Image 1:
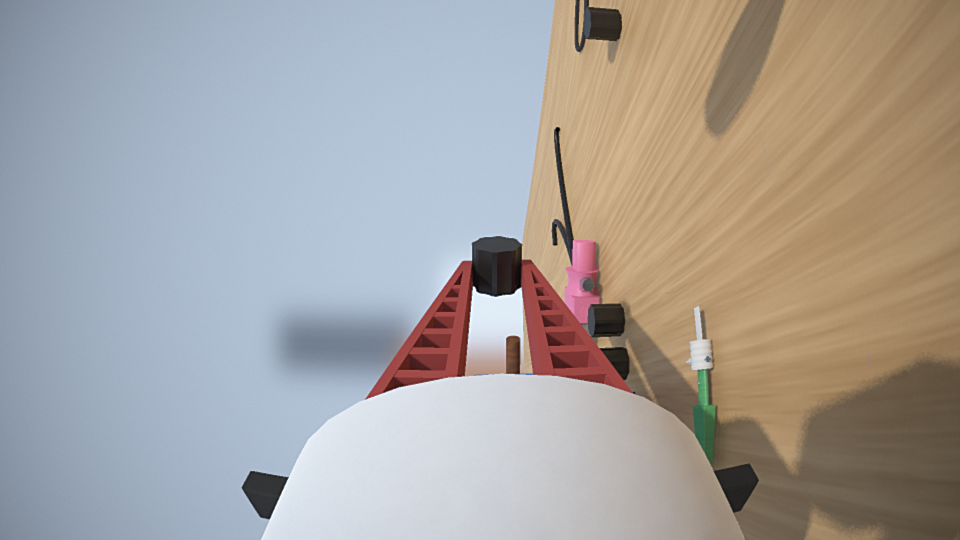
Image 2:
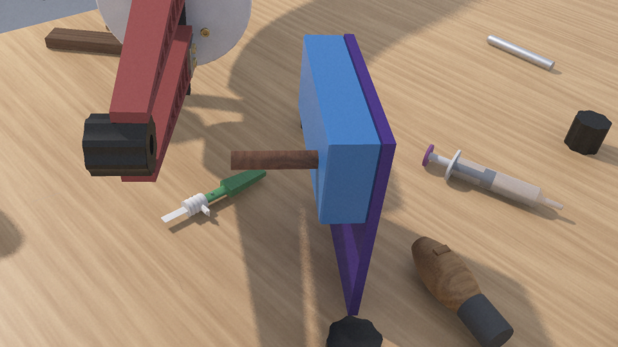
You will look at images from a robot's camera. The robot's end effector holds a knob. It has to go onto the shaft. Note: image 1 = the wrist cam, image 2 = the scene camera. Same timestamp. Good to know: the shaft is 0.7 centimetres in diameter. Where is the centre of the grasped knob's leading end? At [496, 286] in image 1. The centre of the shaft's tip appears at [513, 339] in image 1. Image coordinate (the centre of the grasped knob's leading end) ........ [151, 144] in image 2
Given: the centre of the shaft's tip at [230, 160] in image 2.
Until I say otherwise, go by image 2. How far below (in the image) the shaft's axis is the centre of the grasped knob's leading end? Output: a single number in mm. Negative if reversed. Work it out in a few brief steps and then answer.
Leading end at [151, 144], shaft at [230, 160]
Gap along the axis ≈ 26.9 mm
Pushed straight on, it lands at [230, 144]
Its miss has a component of 16.2 px toward the top of the picture
Scale that way ≈ 2.81 px/mm
Offset = 16.2 / 2.81 = 5.8 mm
So: -5.8
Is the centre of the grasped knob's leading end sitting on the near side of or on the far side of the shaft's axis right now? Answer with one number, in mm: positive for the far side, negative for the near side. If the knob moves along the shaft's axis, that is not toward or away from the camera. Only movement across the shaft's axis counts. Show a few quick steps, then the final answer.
Image 2: leading end at [151, 144], shaft at [230, 160]
Image 1: leading end at [496, 286], shaft at [513, 339]
Let g be the gap along the axis, d the offset away from image 2's camera, and s the offset downward in image 2
s ≈ -5.7 mm
In image 2 it looks 26.9 mm out along the axis: 1.0 g = 26.9
In image 1 it looks -7.4 mm across the axis (right is positive): 0.65 d + 0.76 s = -7.4
Solving: g = 26.9 mm, d = -4.7 mm
So: -4.7
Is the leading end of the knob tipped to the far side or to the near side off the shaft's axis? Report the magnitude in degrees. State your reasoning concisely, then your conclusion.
Leading end at [151, 144]
10 mm back along its center line: [121, 144]
If it were straight, that would be at [121, 145]
The difference has a component of 0.2 px to the far side
At about 0.58 px/mm, that's 0.2 / 0.58 = 0.3 mm
Its rear end leans asin(0.3 / 10) = 2° that way, so its leading end points to the near side
So: Near side, 2°
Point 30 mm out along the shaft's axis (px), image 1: [513, 279]
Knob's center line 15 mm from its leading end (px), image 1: [496, 254]
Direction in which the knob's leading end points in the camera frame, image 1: [0.01, 0.92, 0.39]
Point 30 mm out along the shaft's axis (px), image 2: [144, 161]
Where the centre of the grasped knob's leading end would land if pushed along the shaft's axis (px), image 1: [497, 339]
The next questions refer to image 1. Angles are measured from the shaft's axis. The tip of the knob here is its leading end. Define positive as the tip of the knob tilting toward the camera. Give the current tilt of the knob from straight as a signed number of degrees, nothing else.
-2
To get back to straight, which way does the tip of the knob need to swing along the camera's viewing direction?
Toward the camera
